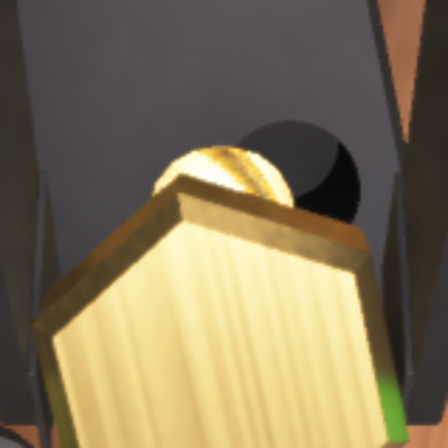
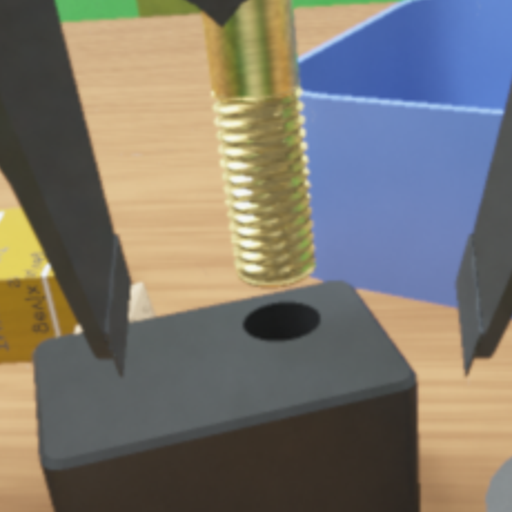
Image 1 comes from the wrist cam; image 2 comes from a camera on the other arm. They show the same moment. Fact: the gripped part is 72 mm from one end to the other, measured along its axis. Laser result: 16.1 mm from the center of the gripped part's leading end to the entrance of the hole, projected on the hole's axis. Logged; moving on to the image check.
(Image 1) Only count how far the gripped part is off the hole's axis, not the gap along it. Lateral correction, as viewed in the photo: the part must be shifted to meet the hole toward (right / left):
Right

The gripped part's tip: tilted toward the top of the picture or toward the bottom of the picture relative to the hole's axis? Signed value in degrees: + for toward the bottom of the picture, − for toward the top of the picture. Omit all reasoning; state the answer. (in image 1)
0

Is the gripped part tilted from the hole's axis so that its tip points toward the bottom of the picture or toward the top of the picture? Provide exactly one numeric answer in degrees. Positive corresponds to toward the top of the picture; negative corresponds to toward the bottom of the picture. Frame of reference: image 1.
0
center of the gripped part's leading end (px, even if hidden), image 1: (221, 216)
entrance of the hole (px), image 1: (289, 191)
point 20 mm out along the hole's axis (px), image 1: (296, 221)
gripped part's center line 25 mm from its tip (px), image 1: (221, 260)
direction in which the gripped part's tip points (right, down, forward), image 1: [0.00, -0.25, 0.97]
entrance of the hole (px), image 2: (281, 321)
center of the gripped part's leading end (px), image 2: (276, 270)
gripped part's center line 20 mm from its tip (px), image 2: (265, 173)
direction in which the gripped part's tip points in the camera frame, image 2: [0.09, 0.86, 0.51]
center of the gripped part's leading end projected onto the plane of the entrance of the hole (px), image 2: (283, 340)
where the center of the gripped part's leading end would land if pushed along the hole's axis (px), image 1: (221, 191)

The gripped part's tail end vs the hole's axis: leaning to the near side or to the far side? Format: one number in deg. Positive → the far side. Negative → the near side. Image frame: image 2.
0

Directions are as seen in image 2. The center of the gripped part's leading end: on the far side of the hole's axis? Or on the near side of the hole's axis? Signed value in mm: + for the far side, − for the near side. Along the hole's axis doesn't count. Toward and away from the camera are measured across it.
-8.0

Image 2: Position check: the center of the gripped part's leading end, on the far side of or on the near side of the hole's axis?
near side
